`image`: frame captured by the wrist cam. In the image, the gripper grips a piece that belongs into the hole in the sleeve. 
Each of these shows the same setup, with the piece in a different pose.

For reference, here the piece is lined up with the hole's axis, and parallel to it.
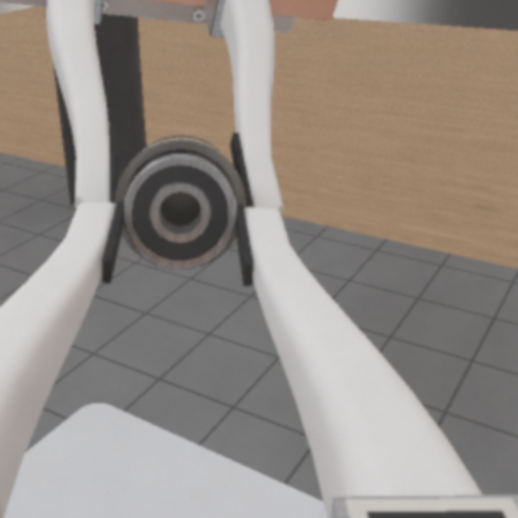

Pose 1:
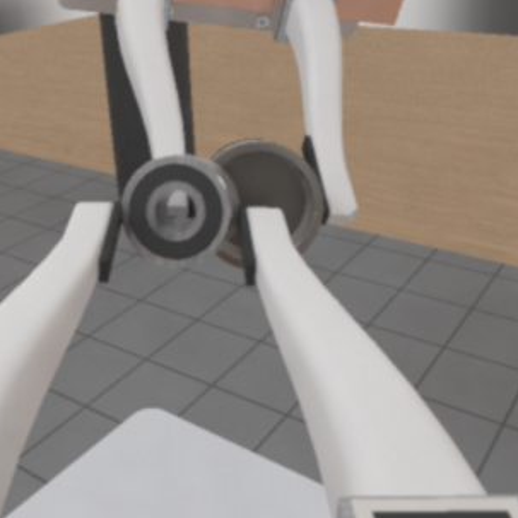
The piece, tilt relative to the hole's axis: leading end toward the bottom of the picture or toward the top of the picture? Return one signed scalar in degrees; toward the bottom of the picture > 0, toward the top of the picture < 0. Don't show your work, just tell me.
2
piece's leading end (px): (187, 207)

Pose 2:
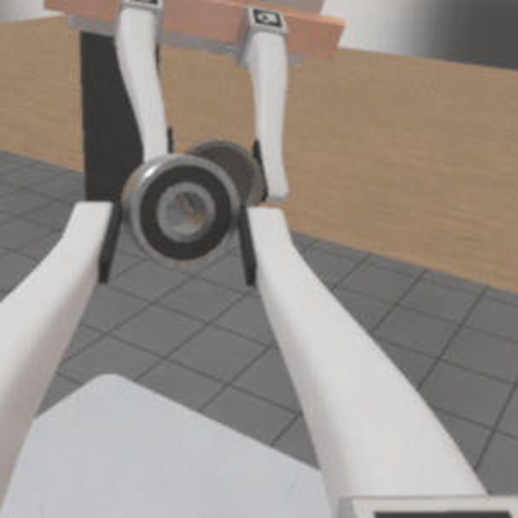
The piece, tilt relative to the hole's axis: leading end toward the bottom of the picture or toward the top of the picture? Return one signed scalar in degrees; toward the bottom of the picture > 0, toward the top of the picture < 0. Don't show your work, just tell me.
-1
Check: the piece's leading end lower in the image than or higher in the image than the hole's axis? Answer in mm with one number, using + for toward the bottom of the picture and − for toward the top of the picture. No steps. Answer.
-1.0
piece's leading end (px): (173, 206)

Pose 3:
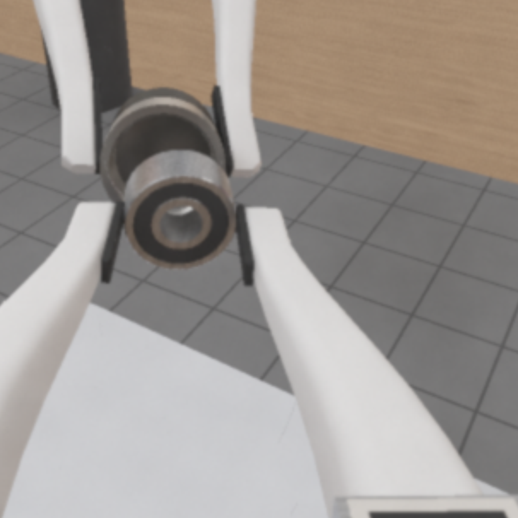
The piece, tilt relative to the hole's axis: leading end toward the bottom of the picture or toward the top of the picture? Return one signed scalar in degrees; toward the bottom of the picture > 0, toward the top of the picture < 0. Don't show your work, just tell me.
-15
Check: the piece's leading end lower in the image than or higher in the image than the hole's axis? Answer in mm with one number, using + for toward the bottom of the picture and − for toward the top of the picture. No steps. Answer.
4.0
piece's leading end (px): (178, 197)

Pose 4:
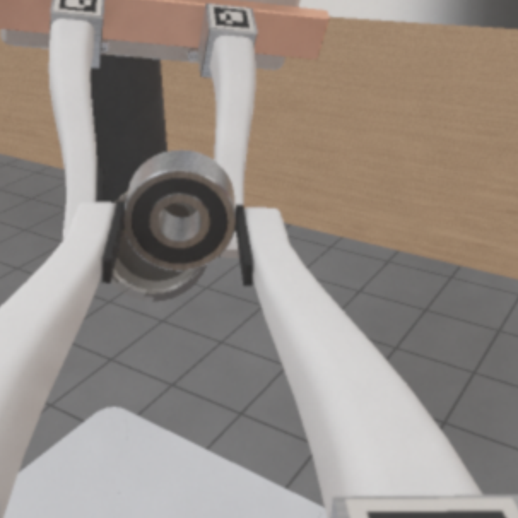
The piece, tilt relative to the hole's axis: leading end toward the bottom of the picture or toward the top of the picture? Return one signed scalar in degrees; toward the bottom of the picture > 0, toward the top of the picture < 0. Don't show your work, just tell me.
-18
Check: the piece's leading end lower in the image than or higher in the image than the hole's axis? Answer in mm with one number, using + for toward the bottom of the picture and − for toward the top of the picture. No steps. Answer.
-13.9
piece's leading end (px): (181, 199)

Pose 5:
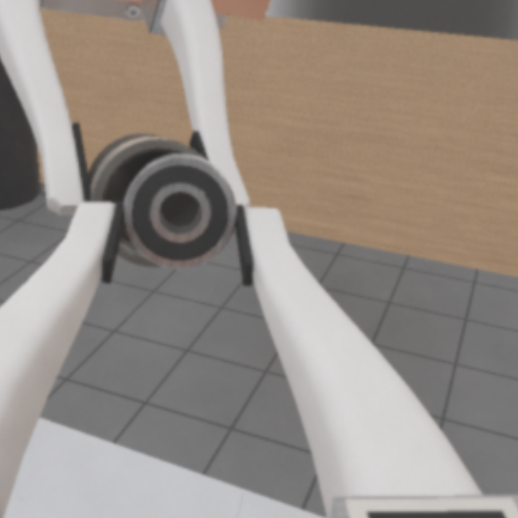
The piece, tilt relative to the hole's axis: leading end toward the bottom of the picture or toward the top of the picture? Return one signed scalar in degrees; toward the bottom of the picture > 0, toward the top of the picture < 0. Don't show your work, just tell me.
1
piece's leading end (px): (180, 206)

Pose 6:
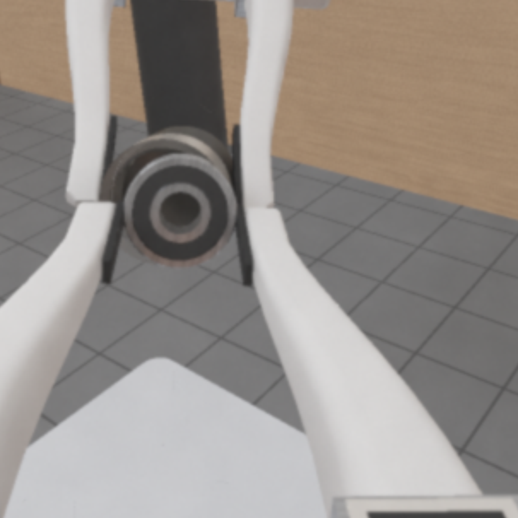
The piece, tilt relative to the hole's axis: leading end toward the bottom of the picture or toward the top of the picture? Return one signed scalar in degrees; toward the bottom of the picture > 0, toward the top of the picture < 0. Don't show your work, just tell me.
4
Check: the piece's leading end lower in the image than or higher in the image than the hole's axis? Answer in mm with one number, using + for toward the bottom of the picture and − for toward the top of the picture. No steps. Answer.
-0.2
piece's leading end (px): (180, 206)

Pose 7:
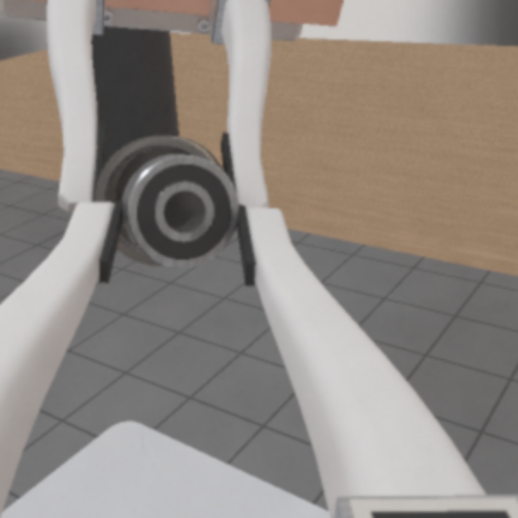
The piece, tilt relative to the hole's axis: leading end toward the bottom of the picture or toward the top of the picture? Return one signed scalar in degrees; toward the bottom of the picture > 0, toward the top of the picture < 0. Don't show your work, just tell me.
0
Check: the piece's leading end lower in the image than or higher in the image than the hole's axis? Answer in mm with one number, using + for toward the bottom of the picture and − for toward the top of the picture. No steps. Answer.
1.1
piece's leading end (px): (175, 207)
